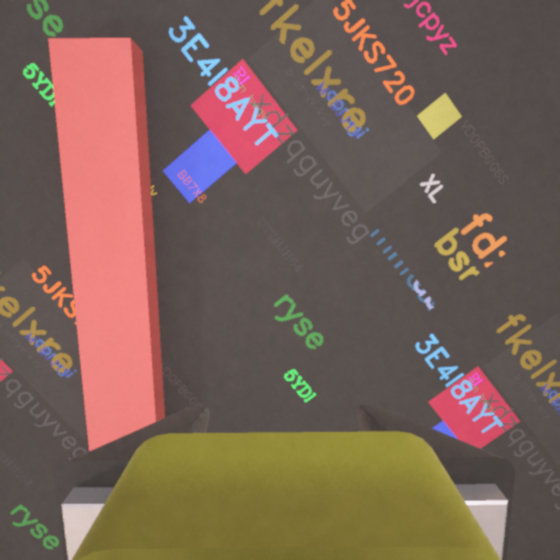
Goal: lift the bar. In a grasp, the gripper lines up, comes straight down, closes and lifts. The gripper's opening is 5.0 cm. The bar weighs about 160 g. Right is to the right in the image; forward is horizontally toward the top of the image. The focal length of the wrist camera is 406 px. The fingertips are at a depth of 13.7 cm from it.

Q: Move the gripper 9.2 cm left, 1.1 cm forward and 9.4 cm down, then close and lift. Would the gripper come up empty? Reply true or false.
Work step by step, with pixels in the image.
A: Open fingertips: [73, 310] and [162, 309]
Their height above the table: 0.8 cm
Way in: clear.
The fingers overlap it by 0.9 cm from their tips.
Width at the pads: 3.8 cm
Once gripped, the pads press on it head-on.
Weight: about 160 g
Center of mass: [118, 310], 0.2 cm horizontally from the middle of where it's gripped
The pads can hold that.
Answer: false

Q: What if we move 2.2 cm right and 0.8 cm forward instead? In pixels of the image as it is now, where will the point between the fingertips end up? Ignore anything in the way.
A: [349, 390]

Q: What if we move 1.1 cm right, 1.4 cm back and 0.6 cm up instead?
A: [315, 462]

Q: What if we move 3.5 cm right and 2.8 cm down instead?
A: [369, 378]

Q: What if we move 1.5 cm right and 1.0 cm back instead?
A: [327, 439]
